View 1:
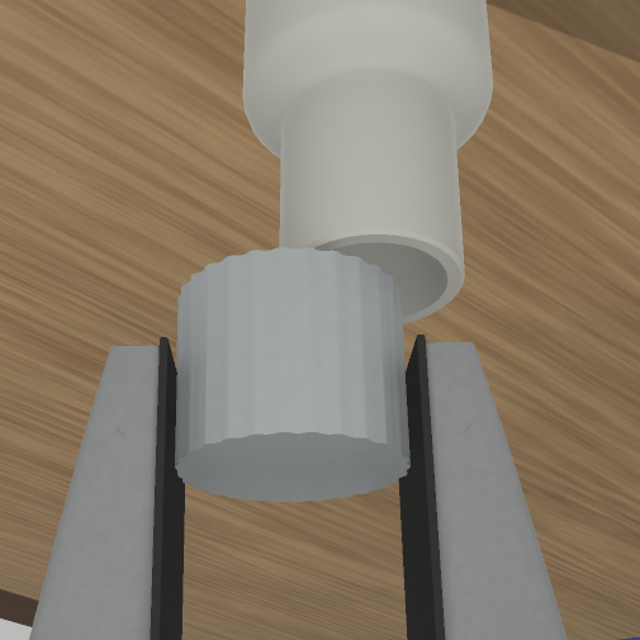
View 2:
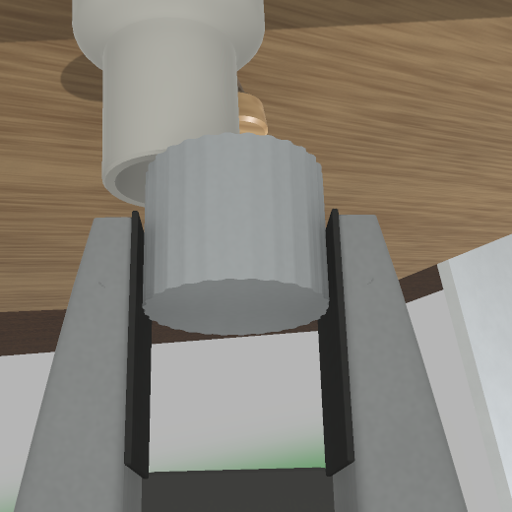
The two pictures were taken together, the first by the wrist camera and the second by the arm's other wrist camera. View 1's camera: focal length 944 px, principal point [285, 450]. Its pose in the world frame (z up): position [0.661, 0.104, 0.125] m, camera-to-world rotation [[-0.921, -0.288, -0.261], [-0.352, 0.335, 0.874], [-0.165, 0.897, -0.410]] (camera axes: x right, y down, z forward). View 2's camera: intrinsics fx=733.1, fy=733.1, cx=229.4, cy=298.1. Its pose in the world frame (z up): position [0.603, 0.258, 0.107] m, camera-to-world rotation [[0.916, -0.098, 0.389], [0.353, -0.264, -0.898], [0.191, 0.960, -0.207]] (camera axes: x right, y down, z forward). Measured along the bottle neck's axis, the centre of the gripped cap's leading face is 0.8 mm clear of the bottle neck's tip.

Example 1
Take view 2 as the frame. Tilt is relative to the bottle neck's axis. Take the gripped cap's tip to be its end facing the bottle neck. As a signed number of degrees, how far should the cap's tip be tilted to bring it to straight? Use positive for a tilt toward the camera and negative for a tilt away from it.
+3°
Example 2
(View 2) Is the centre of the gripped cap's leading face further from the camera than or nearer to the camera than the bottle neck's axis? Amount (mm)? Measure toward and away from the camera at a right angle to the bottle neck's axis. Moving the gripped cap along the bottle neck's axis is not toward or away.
2.7 mm nearer
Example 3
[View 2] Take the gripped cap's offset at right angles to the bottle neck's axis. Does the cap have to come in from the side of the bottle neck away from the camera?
No
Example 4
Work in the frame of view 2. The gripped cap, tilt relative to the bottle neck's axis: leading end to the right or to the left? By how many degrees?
1 degree right
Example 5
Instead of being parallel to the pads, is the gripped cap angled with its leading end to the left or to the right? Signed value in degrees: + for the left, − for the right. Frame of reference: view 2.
0
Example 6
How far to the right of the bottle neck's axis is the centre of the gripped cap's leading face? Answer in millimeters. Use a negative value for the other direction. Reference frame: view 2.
7.8
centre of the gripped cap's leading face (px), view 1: [289, 304]
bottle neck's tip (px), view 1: [371, 285]
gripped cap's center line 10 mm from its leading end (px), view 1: [291, 399]
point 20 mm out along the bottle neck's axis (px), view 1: [376, 482]
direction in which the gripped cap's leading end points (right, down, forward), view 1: [-0.01, -0.95, 0.32]
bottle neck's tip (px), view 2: [172, 183]
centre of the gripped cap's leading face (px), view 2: [234, 178]
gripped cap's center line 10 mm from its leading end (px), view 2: [235, 253]
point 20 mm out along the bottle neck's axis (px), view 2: [175, 337]
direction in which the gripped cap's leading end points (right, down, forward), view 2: [-0.01, -0.95, 0.32]
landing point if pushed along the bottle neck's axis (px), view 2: [233, 173]
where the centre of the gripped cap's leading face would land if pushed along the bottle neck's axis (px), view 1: [289, 298]
